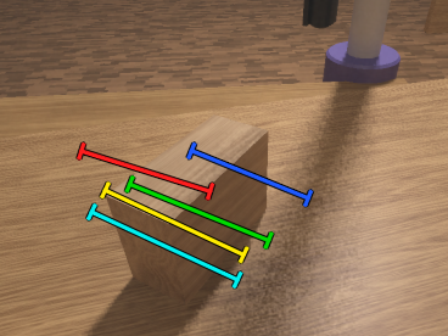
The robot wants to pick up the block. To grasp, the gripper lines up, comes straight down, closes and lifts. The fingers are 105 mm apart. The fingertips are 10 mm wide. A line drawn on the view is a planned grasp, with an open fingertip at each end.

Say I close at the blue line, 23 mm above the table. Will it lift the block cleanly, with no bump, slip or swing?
No.
